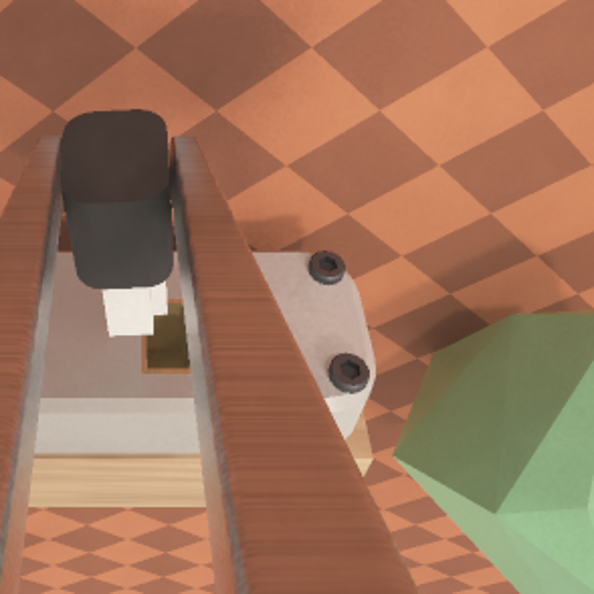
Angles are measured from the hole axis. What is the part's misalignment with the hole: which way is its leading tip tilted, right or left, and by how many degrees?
Right, 4 degrees
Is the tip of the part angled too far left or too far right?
Too far right
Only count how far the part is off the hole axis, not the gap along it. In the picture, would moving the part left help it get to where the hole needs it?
No
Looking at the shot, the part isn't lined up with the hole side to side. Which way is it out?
Left
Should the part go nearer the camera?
No
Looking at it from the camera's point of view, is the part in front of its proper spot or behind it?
front
